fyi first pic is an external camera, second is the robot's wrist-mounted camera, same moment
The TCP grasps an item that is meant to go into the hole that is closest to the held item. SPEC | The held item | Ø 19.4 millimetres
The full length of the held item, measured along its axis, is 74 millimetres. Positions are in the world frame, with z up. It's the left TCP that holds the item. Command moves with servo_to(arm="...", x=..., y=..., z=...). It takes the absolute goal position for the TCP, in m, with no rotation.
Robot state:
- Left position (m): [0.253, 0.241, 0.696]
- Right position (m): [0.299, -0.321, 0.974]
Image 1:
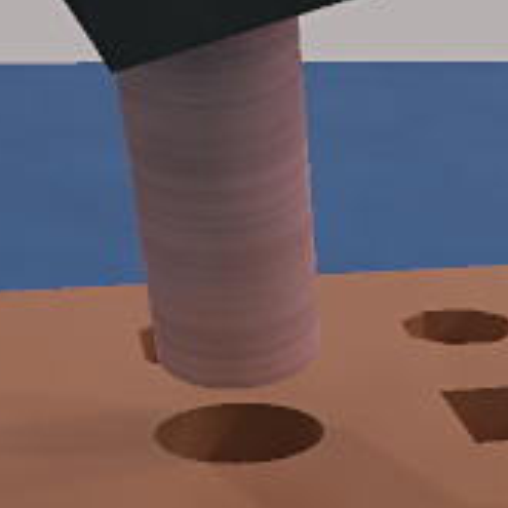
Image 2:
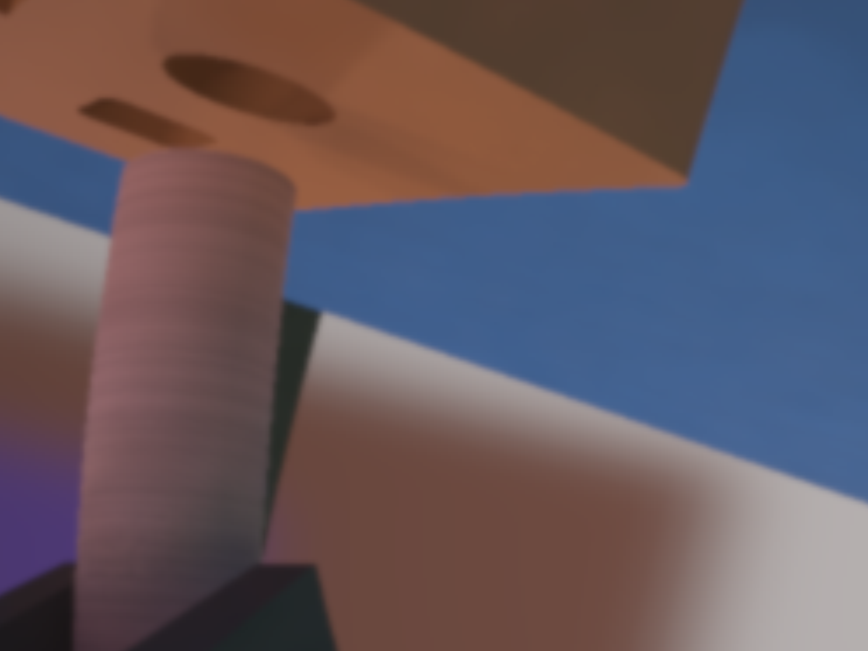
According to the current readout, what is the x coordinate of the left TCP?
0.253 m
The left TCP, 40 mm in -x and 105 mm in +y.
servo_to(arm="left", x=0.213, y=0.346, z=0.696)
